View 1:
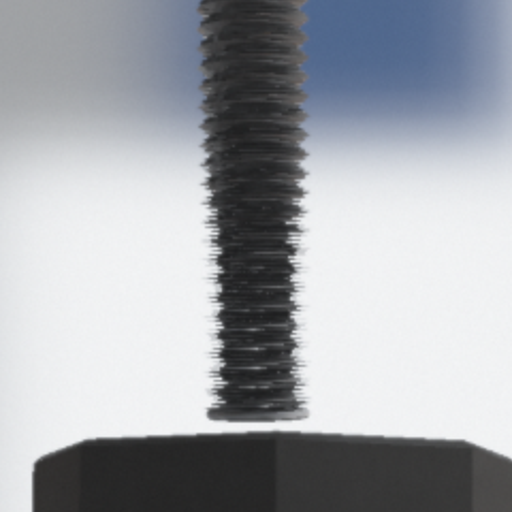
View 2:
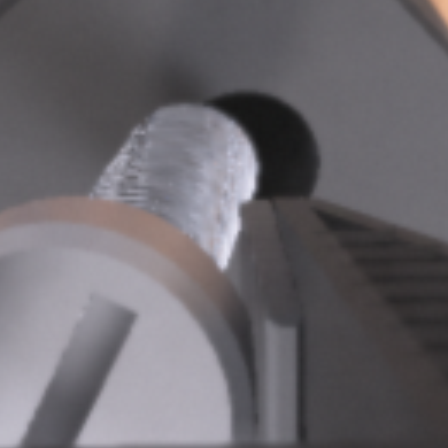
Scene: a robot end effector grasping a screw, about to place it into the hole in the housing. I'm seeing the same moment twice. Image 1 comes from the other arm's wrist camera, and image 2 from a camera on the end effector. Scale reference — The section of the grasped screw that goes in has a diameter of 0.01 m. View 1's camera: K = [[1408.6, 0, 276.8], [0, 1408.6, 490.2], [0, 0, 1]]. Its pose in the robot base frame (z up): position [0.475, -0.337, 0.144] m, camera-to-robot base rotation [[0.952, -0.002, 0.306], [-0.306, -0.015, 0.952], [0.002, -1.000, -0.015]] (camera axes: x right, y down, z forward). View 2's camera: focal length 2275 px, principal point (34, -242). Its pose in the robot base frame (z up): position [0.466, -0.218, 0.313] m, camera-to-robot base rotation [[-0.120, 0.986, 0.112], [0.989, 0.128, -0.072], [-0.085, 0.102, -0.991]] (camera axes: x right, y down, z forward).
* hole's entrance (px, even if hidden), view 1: (246, 458)
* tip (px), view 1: (258, 418)
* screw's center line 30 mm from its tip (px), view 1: (253, 79)
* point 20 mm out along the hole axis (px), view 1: (247, 249)
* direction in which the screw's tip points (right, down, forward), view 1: [0.01, 0.99, 0.13]
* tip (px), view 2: (190, 167)
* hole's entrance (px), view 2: (245, 163)
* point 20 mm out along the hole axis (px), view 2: (270, 257)
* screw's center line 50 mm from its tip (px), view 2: (82, 374)
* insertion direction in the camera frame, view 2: [0.01, -0.14, 0.99]
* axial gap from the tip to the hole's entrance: 3 mm
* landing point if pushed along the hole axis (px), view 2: (187, 153)
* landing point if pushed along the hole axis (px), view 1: (258, 454)

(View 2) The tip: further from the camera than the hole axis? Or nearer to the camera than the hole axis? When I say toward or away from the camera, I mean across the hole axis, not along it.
nearer

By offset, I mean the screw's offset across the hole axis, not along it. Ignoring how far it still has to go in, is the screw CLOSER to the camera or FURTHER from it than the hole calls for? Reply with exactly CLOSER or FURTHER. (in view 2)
CLOSER

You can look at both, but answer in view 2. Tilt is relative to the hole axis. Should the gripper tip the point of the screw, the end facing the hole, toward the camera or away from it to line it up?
Toward the camera

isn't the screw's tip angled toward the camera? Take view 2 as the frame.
no

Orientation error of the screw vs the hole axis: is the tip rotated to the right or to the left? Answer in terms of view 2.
right

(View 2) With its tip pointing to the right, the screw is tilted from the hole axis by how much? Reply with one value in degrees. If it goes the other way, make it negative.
8

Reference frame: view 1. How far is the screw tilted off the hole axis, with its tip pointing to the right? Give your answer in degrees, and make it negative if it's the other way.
1

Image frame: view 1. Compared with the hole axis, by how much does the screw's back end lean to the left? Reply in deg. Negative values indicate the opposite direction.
1
